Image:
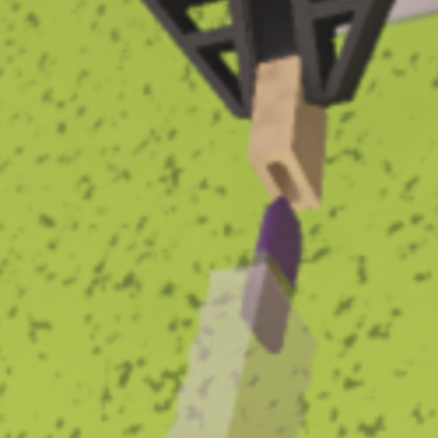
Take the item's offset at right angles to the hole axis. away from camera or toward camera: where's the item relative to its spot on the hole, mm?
toward camera, 9.3 mm
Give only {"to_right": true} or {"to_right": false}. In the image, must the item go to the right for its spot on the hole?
{"to_right": false}
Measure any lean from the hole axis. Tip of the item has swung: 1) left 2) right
2
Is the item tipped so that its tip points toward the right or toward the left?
Its tip points toward the right.
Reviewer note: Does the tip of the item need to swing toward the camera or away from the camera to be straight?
The tip needs to swing 3° toward the camera.
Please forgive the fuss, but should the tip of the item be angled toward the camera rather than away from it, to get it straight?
Yes
